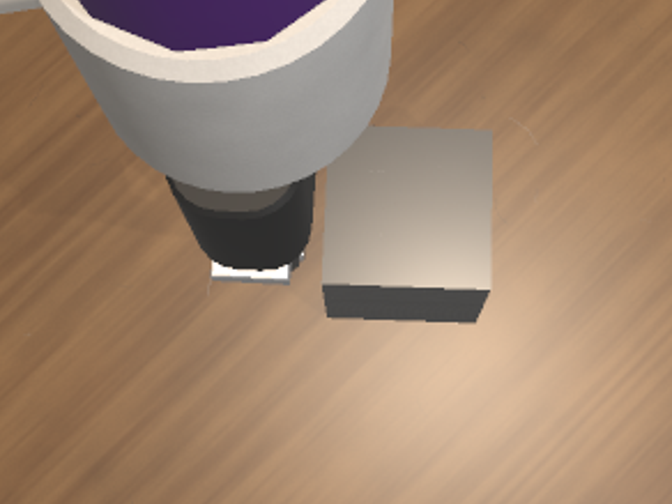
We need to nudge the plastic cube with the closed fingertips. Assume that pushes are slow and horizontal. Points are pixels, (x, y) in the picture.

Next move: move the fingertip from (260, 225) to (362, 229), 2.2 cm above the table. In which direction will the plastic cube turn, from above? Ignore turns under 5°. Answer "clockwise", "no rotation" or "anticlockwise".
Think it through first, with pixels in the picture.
In the picture, it goes mostly right.
The center of mass is at (405, 228). Projected to the push's height, it's at (405, 233).
The push's line passes through the center of mass.
Pushing right, through the center of mass, slides it with almost no turn.
Answer: no rotation
